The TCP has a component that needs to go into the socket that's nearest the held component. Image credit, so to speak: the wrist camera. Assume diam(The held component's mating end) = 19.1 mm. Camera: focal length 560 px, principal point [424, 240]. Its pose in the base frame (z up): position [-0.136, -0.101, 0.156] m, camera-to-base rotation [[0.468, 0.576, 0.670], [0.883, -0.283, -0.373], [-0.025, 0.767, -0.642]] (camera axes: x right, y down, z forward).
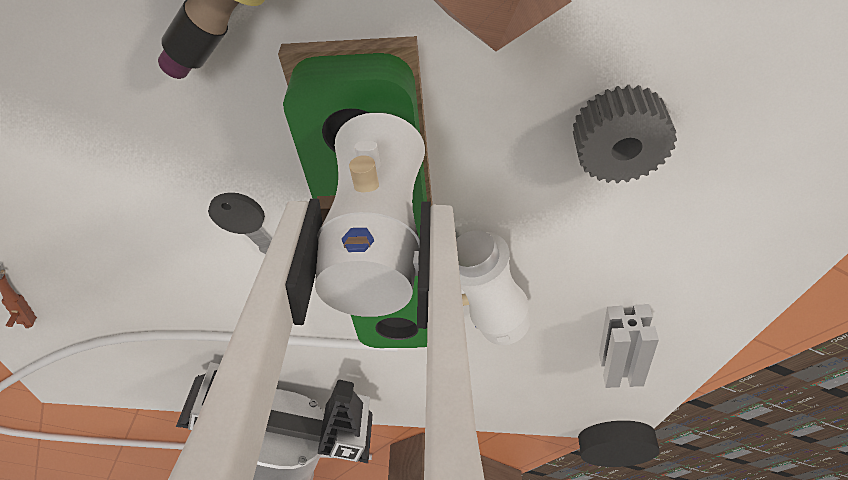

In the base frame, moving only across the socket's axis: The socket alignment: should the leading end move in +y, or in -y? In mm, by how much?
7.5 mm -y
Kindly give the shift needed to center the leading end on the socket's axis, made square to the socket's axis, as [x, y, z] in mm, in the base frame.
[-3.7, -7.5, 0.0]
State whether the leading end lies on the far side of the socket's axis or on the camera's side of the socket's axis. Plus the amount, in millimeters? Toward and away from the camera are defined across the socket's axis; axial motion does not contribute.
1.7 mm to the camera's side
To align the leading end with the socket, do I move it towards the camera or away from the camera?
away
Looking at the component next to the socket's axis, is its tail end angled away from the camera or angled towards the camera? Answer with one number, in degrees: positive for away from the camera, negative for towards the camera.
0
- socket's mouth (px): [354, 135]
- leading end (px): [381, 135]
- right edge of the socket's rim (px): [385, 140]
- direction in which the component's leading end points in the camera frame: [0.03, -0.77, 0.64]
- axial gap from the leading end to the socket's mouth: 0.1 mm
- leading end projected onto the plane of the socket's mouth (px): [381, 135]
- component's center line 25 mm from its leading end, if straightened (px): [375, 192]
